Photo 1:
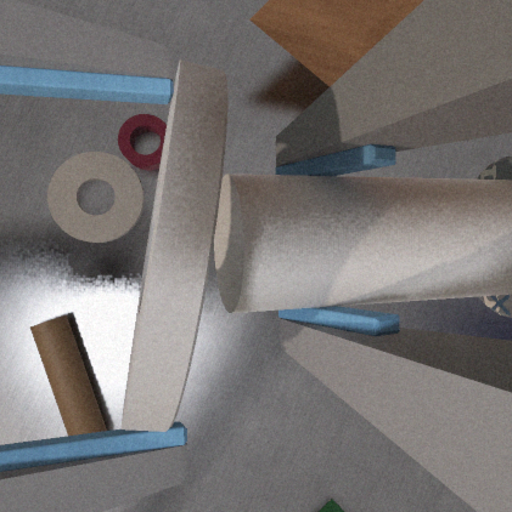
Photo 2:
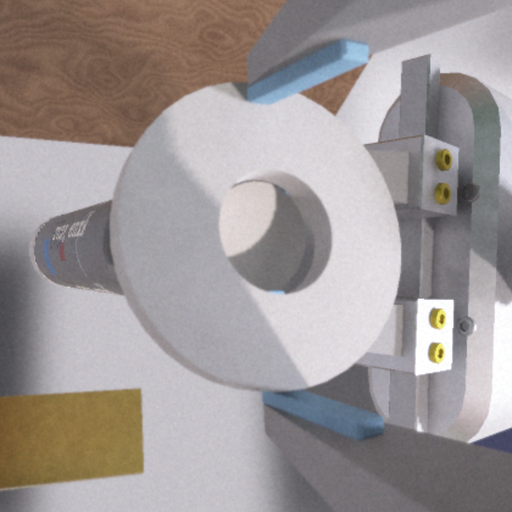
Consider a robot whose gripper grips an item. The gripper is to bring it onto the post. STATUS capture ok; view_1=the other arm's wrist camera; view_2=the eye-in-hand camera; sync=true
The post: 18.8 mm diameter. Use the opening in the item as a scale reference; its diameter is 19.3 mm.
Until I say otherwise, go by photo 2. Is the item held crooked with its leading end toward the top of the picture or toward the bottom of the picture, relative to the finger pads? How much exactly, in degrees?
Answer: down, 10.4 degrees
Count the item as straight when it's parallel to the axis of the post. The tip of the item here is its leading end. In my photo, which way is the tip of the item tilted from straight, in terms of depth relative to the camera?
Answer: Away from the camera
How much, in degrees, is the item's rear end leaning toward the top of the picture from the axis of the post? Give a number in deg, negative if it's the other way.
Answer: 10.5
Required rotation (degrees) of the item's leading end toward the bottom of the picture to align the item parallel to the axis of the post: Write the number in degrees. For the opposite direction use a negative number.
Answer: -10.5
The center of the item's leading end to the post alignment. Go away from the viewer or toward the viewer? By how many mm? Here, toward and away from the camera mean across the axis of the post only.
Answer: away, 2.0 mm
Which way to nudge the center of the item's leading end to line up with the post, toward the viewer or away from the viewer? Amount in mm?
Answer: away, 2.0 mm
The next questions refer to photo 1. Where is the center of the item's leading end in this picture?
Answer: (191, 248)
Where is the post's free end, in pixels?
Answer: (227, 243)
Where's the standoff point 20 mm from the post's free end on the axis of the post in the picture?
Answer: (65, 247)
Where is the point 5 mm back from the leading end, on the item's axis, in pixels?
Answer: (153, 242)
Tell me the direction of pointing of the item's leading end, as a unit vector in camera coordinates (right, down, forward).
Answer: [0.94, 0.15, 0.30]
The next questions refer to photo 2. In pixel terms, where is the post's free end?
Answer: (259, 237)
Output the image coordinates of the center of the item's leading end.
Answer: (262, 238)
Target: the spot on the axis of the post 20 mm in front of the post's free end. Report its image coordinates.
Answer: (331, 232)
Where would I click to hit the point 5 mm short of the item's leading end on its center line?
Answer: (277, 231)
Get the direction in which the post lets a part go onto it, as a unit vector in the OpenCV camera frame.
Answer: [-0.56, 0.00, 0.83]
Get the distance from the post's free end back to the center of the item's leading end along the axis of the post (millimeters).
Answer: 4.5 mm
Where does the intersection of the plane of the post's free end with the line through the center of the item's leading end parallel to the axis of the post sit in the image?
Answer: (249, 239)
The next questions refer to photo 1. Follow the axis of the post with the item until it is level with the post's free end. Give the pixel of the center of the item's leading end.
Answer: (224, 247)
